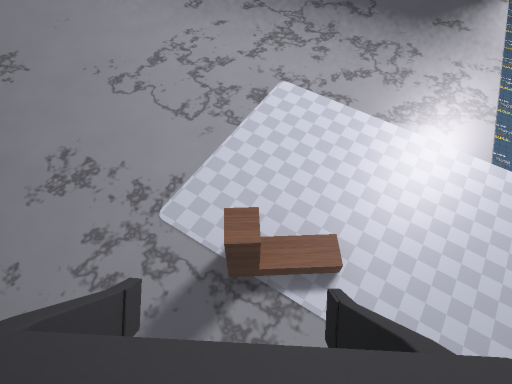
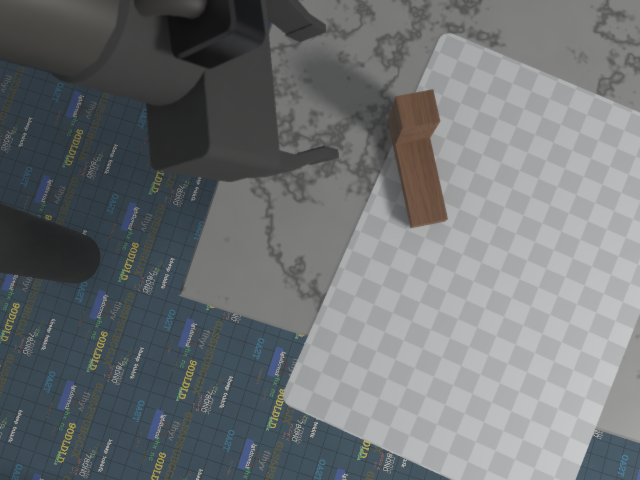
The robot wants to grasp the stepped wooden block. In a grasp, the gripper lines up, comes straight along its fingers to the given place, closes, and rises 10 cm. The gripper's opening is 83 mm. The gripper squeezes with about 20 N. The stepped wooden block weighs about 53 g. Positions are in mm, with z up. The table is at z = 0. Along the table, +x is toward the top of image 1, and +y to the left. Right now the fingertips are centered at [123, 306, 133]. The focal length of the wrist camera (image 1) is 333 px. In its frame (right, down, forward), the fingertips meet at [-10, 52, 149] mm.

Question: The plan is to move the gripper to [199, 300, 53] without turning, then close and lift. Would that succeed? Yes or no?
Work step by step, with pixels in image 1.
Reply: Open fingertips: [195, 234] and [302, 239]
Their height above the table: 53 mm
Way in: clear.
The fingers overlap it by 19 mm from their tips.
Width at the pads: 27 mm
Once gripped, the pads press on it head-on.
Weight: about 53 g
Center of mass: [265, 248]
The pads can hold that.
Answer: Yes
